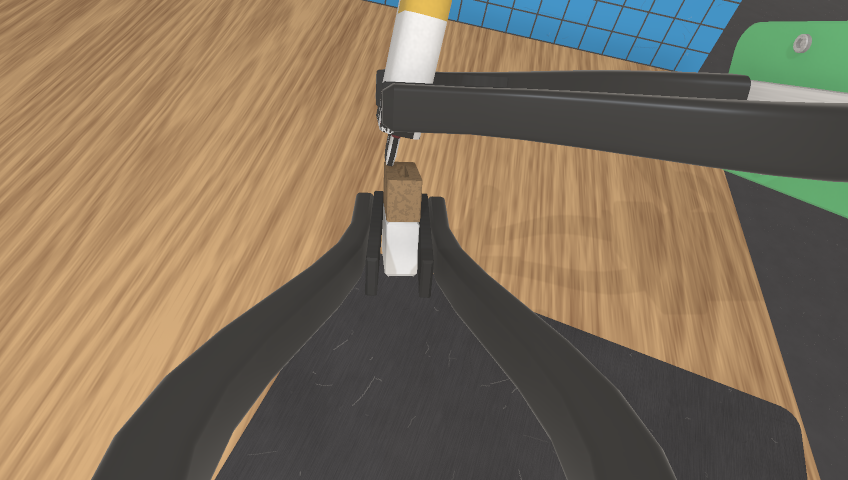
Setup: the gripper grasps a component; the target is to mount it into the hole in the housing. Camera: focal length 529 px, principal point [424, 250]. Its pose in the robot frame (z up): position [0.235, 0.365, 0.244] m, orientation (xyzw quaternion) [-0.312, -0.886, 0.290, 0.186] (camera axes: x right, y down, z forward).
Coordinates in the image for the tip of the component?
[388, 161]

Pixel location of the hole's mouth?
[402, 170]

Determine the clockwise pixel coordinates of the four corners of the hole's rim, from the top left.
[395, 164], [405, 164], [409, 177], [399, 177]

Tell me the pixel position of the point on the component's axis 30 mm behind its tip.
[416, 31]

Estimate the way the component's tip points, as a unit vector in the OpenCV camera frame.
[-0.23, 0.91, 0.34]

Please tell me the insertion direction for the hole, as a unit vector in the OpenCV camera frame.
[-0.06, 0.92, 0.38]

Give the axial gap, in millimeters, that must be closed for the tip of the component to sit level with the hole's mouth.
1.0 mm

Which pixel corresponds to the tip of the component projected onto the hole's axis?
[402, 166]

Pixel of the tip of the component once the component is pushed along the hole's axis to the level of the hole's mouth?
[388, 165]

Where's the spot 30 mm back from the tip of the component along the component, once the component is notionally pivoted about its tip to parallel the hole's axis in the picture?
[392, 28]

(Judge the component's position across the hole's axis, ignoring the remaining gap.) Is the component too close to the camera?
No.

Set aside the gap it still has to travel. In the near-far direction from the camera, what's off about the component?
It's too far from the camera.

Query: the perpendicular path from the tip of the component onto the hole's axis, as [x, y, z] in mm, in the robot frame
[0.0, 4.8, 2.2]

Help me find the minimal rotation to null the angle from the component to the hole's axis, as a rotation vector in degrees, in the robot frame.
[5, 7, 5]

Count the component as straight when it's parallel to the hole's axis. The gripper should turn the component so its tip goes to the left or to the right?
So the tip goes to the right.

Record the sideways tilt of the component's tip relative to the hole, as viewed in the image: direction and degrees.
Left, 10°

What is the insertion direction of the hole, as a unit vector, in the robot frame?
[0.26, 0.40, -0.88]

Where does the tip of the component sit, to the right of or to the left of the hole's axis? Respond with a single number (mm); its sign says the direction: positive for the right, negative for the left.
-3.4

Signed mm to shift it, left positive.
-3.4 mm
